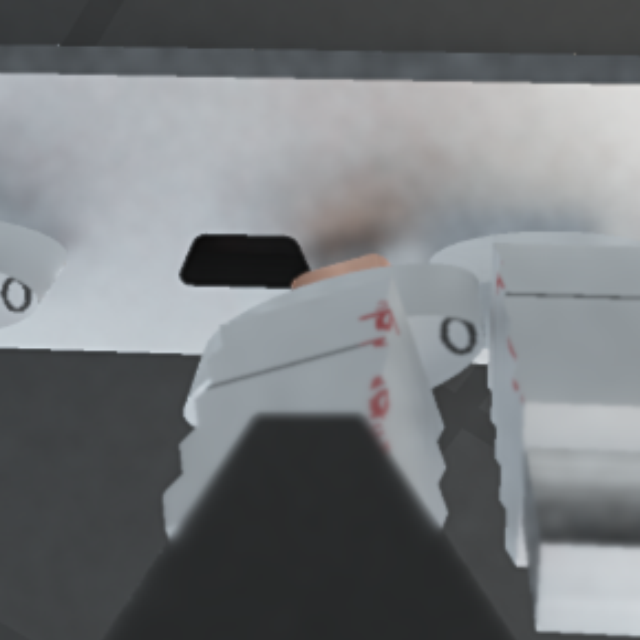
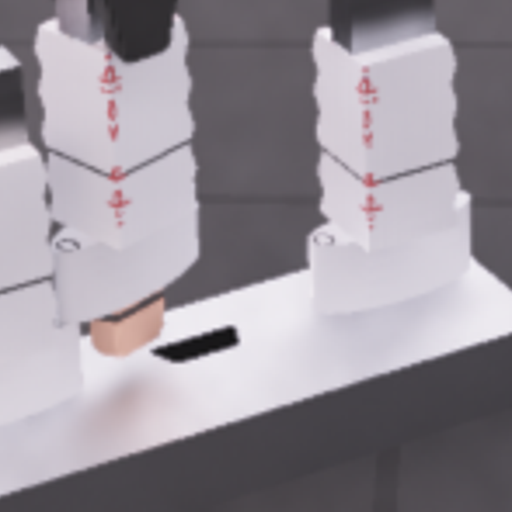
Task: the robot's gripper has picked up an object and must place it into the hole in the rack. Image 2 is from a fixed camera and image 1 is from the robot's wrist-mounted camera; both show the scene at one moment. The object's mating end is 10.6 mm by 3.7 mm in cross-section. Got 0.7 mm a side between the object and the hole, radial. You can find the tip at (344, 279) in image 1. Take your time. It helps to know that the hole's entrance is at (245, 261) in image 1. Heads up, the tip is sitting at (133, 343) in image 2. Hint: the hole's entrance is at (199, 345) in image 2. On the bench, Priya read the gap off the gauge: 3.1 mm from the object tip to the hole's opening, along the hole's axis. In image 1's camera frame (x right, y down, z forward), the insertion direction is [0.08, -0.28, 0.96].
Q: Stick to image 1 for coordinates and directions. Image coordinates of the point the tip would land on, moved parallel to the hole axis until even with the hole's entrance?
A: (346, 265)
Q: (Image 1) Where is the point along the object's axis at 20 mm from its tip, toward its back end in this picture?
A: (330, 389)
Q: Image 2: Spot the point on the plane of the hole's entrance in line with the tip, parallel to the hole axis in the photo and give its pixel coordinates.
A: (134, 365)
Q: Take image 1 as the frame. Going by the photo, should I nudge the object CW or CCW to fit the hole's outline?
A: Nudge it 19° CW.
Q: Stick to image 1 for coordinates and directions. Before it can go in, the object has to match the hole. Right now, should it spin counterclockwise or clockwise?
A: clockwise
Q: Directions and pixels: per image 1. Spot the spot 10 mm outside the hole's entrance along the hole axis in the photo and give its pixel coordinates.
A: (230, 308)
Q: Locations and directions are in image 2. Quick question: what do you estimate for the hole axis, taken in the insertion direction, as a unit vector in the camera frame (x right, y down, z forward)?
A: [0.07, 0.95, 0.32]
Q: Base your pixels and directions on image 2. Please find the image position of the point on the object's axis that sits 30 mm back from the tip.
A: (117, 122)
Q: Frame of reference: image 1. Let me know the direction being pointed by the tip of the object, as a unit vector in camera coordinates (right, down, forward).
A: [0.08, -0.28, 0.96]
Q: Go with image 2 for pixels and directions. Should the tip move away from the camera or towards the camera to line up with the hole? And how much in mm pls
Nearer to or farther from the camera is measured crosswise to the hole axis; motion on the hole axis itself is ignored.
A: Away, 3.5 mm
